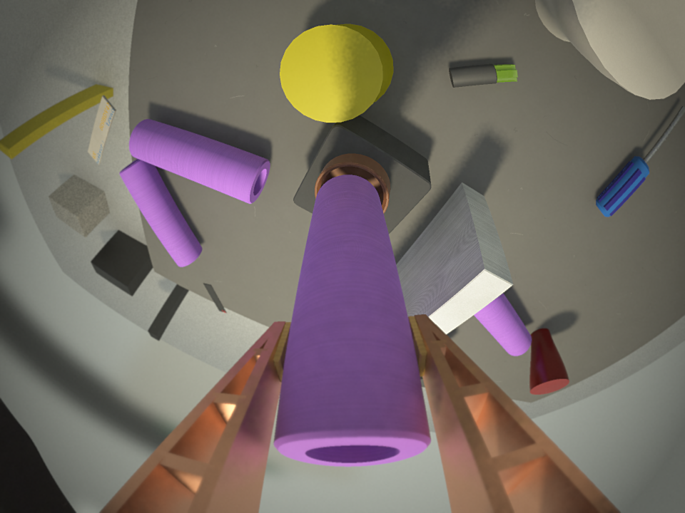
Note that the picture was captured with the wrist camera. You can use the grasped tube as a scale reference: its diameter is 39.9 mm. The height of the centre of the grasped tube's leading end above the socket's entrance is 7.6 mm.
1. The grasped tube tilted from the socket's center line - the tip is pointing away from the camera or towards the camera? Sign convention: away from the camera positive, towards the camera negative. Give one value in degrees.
+10.8

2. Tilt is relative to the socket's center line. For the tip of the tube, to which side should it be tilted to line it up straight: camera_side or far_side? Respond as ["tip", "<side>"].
["tip", "camera_side"]

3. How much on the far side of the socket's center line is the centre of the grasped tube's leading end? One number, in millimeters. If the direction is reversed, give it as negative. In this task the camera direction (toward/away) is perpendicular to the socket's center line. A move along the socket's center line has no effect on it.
+1.6

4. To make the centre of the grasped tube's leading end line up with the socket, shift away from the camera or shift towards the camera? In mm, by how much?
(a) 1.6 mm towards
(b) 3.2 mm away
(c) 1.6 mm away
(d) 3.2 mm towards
a

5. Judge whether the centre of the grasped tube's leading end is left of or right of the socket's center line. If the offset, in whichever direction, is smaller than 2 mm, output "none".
none

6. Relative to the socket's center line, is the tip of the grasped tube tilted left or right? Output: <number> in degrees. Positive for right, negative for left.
-8.7

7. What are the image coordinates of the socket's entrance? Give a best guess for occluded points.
(350, 196)

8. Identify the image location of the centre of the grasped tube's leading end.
(347, 205)

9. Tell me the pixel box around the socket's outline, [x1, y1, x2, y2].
[319, 167, 383, 222]

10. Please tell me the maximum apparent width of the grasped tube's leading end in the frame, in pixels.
64 px

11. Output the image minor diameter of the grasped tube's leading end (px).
57 px

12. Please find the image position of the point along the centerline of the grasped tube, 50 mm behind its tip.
(348, 252)

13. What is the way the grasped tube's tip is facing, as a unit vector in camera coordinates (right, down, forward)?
[-0.02, -0.60, 0.80]

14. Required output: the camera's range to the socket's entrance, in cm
17.5 cm

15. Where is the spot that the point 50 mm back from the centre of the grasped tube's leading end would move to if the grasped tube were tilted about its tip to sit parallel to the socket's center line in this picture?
(328, 262)

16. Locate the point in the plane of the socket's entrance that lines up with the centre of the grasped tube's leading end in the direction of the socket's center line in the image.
(349, 198)
